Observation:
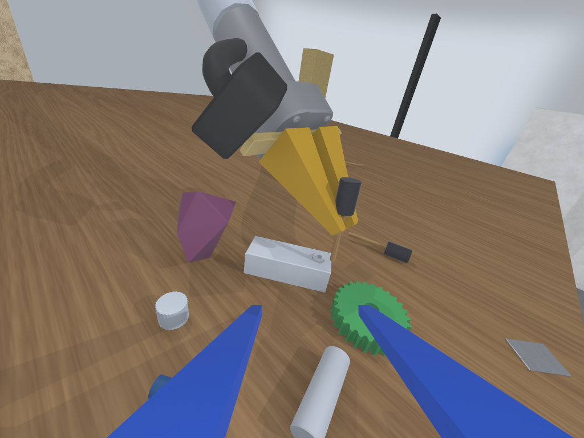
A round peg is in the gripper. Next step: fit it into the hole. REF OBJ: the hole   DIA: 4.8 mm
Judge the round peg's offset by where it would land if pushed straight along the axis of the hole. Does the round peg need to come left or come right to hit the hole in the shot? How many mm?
Left, 11 mm

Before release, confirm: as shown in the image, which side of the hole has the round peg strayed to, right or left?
Right

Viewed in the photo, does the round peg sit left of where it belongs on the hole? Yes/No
No

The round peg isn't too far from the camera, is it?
No, it isn't.

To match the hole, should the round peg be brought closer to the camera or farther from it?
Farther

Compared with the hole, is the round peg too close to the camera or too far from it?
Too close

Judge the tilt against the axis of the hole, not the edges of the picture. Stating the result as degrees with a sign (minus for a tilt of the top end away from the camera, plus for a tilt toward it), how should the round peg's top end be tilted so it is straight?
+6°

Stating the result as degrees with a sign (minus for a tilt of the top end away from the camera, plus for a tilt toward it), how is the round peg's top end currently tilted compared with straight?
-6°

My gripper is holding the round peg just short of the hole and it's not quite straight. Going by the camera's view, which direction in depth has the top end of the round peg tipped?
Away from the camera

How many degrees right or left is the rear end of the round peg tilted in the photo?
3° left.

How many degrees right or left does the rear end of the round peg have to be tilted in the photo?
3° right.

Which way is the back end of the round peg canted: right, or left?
It's canted left.
